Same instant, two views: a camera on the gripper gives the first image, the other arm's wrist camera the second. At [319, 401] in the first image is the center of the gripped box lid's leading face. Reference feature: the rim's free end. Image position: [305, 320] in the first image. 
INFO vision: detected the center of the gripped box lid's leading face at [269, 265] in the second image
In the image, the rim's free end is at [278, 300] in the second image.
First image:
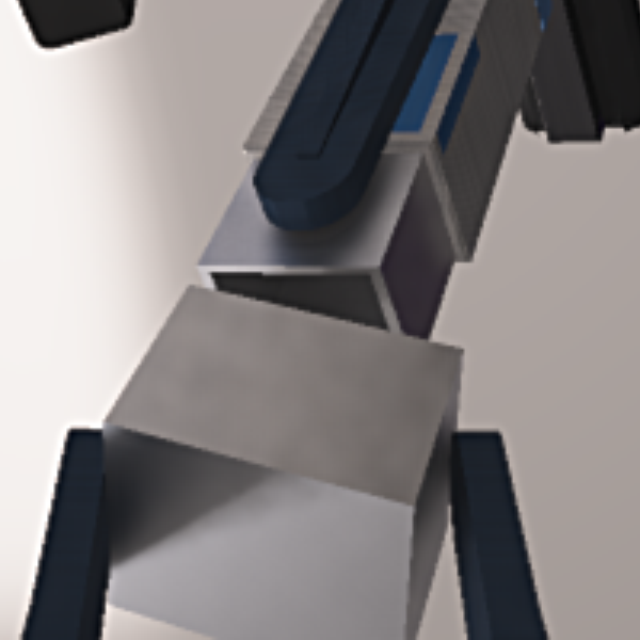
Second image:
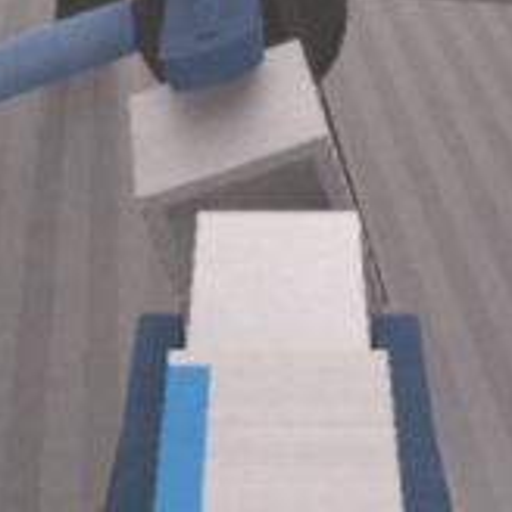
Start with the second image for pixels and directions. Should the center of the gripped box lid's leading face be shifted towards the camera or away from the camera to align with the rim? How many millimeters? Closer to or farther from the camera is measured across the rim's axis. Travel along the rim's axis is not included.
towards, 6.6 mm

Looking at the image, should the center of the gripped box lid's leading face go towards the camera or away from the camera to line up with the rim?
towards

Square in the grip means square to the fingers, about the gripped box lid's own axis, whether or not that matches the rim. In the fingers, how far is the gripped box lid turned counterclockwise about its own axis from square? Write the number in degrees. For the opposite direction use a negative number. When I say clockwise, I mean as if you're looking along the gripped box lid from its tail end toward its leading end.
-1

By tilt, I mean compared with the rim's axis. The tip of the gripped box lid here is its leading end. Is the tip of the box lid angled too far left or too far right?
Too far right

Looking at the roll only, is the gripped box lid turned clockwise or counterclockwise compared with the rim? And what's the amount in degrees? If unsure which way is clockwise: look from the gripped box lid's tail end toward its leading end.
clockwise, 16 degrees

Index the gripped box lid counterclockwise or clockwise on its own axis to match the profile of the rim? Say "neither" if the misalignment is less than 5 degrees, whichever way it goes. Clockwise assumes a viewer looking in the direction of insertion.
counterclockwise

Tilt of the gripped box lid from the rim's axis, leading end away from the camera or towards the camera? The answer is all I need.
towards

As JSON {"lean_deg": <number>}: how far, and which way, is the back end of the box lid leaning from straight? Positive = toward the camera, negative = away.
{"lean_deg": -3}

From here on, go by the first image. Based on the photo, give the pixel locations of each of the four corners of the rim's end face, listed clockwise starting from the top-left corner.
[196, 265], [379, 267], [417, 377], [238, 369]

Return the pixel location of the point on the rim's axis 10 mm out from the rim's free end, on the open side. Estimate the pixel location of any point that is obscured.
[278, 383]

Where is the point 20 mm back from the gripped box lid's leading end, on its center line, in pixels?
[261, 536]

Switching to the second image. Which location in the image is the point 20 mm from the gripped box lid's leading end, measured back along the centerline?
[249, 172]

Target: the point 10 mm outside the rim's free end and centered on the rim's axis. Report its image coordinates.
[278, 240]

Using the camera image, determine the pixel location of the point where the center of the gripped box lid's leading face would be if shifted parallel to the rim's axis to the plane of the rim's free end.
[268, 346]

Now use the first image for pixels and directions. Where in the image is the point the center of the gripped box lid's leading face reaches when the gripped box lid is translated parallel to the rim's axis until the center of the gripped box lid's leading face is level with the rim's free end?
[353, 315]
